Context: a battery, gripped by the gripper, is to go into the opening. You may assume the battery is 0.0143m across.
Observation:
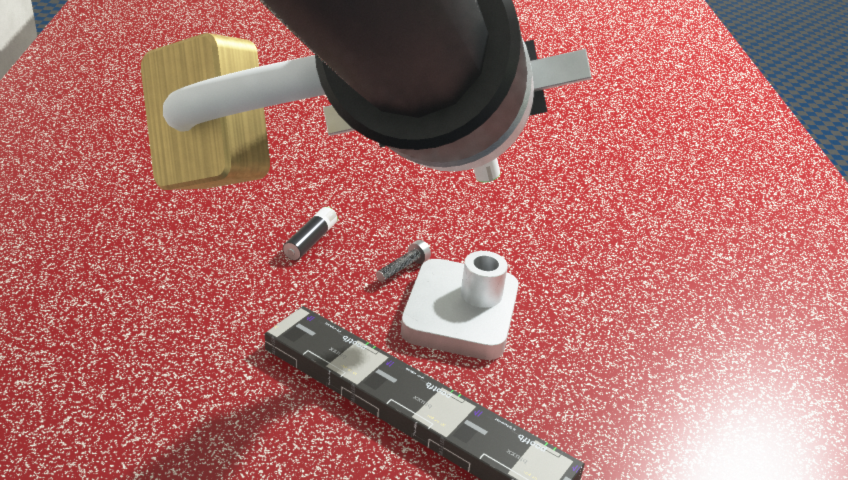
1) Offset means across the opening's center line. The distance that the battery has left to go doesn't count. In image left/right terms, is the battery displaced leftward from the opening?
Yes
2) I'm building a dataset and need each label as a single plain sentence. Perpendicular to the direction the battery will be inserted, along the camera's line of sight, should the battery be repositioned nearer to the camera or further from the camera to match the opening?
It should be repositioned further from the camera.
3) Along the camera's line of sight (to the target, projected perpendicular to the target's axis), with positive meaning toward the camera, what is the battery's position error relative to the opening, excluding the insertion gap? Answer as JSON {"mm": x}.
{"mm": 3}
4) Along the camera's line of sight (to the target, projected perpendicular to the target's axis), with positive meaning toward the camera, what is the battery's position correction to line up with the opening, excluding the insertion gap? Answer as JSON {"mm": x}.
{"mm": -3}
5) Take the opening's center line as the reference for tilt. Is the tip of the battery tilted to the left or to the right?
The tip is tilted to the right.
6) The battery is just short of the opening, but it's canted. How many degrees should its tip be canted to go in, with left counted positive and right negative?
+18.3°
